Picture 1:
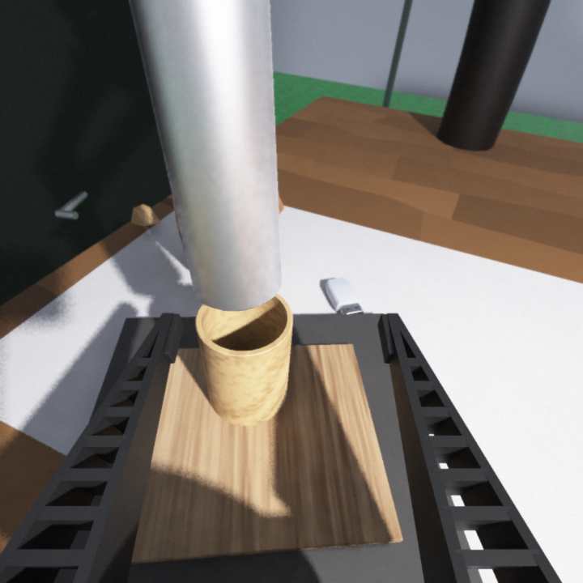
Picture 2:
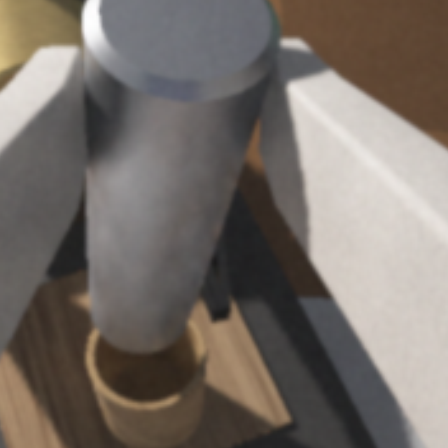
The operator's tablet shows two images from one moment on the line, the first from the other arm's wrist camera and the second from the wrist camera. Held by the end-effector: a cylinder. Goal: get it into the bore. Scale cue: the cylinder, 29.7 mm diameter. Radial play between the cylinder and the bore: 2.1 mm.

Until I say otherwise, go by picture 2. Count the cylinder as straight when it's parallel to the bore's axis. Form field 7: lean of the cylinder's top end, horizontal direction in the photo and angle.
Right, 5°
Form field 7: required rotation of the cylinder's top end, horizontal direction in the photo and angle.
Left, 5°
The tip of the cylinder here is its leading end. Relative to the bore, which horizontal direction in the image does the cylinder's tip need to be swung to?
Right
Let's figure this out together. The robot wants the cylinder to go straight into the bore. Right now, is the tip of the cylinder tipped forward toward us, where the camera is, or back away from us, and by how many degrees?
Back away from us, 6 degrees.
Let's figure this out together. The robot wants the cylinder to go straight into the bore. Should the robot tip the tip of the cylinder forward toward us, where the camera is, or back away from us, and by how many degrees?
Forward toward us, 6 degrees.
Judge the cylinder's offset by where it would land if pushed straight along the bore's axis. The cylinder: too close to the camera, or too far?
Too far
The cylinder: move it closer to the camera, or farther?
Closer
